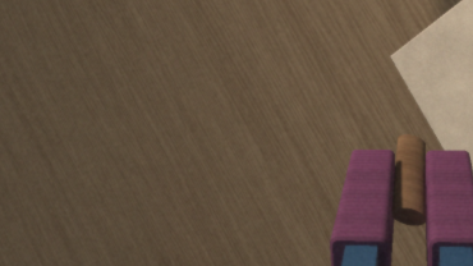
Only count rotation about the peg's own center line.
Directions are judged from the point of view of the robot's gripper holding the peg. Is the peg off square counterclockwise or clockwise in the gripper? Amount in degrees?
Clockwise, 17°
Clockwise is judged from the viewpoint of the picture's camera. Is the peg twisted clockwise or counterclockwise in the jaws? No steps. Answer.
Clockwise
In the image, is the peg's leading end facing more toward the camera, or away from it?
Away
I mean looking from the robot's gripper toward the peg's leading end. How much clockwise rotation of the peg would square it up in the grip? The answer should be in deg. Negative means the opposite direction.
-17
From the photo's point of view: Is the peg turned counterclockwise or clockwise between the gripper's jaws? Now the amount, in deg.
Clockwise, 17°
